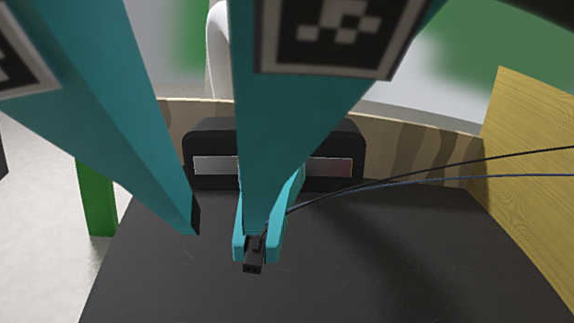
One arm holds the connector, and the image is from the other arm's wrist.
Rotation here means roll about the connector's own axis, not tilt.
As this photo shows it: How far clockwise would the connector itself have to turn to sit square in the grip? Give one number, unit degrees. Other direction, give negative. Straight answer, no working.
-7.6
